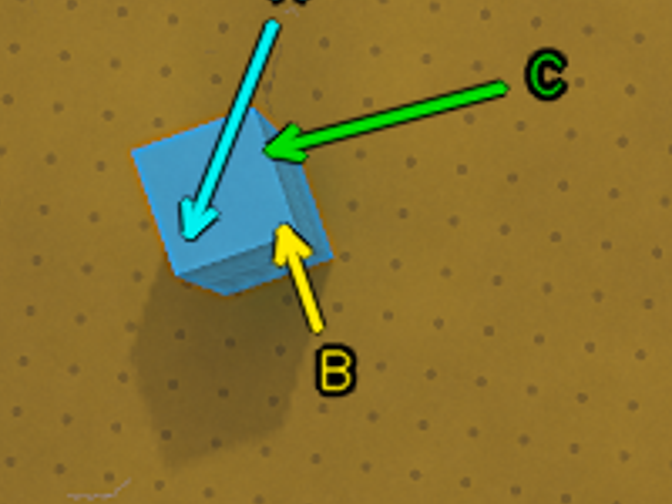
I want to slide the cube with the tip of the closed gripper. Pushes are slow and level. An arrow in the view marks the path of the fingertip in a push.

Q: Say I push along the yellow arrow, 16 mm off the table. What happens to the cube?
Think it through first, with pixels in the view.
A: The push goes from (317, 327) to (283, 231).
In the view, it goes mostly up.
The center of mass is at (239, 207). Projected to the push's height, it's at (231, 203).
The push's line passes right of the center of mass.
Pushing up, right of the center of mass, turns it counterclockwise.
Answer: It slides, and turns counterclockwise by about 30° (seen from above).
